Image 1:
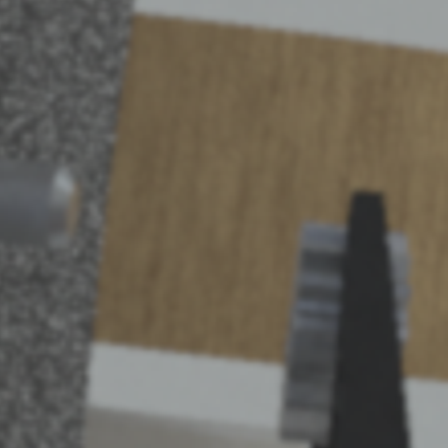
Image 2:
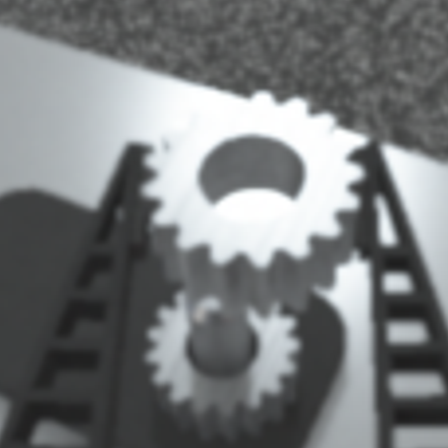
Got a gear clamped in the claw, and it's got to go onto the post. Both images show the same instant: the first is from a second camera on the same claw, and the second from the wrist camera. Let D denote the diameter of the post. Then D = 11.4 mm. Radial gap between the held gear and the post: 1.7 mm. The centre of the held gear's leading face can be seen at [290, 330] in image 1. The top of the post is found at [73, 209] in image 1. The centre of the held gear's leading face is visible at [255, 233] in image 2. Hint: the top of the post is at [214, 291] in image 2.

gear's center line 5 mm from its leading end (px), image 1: [327, 335]
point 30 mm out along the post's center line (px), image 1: [297, 236]
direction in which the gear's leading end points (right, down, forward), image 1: [-0.99, -0.12, -0.12]
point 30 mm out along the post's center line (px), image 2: [201, 184]
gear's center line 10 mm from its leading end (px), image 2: [253, 190]
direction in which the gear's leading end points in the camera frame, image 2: [0.00, 0.69, 0.72]
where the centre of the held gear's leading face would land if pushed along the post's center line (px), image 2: [262, 337]
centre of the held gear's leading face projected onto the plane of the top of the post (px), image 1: [63, 303]
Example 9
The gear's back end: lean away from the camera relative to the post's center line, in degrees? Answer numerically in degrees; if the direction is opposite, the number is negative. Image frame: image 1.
0
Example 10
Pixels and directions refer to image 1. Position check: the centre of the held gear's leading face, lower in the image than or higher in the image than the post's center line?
lower
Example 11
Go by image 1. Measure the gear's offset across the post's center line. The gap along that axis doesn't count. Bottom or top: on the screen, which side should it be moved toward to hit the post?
top
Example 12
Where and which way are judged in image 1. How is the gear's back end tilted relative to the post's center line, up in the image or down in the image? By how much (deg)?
0°
